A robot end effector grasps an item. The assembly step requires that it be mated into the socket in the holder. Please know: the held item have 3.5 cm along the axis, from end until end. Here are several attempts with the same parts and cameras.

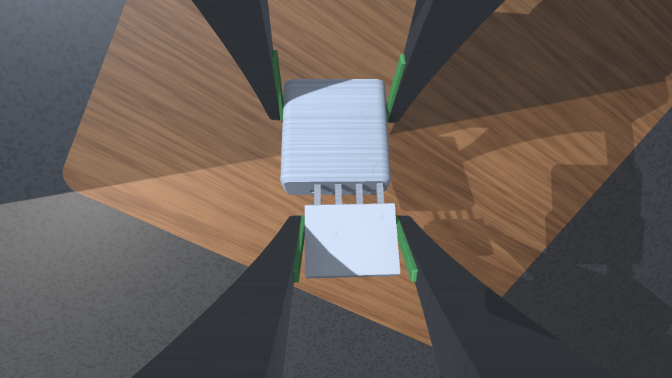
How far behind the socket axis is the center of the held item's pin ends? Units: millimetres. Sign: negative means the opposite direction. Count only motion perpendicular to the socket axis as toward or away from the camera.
-9
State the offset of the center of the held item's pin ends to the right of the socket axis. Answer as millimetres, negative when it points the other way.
2
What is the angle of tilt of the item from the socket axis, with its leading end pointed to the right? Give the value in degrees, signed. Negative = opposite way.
-1
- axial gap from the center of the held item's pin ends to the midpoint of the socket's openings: 0 mm

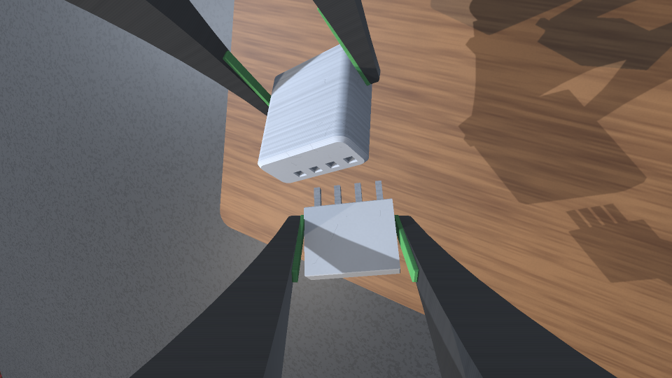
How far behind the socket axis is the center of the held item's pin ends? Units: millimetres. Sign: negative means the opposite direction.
6
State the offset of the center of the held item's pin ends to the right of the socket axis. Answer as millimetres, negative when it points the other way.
10
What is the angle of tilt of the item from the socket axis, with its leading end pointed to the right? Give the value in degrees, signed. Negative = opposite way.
-7
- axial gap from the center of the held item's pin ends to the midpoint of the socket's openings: 4 mm
